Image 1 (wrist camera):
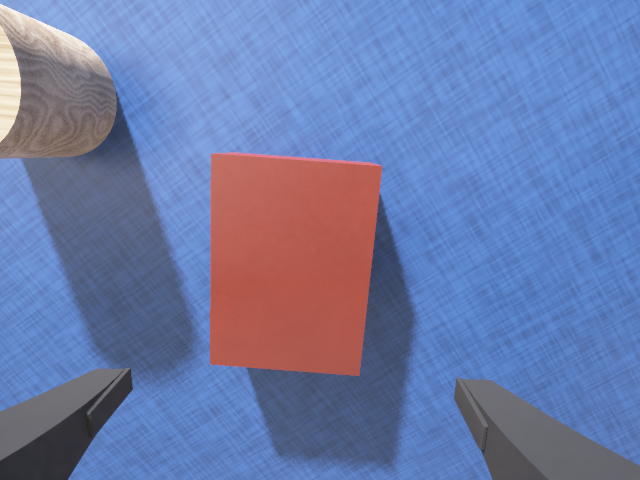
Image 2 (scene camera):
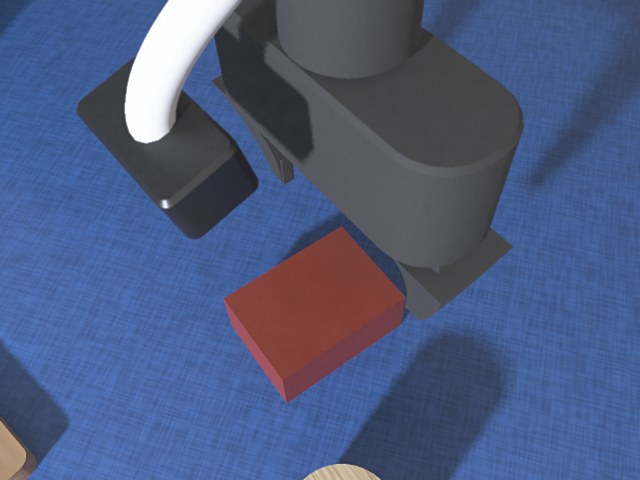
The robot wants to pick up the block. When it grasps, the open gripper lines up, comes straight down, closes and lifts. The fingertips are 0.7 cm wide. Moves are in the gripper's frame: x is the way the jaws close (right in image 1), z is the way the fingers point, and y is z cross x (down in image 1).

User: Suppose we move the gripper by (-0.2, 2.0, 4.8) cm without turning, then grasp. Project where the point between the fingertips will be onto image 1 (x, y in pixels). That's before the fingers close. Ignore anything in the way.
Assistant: (298, 353)

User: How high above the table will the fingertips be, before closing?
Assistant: 0.8 cm

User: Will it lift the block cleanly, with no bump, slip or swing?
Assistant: No.

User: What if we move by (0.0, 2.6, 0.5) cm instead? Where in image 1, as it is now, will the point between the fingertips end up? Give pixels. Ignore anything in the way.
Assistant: (293, 448)

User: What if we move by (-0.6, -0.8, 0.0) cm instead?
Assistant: (268, 357)
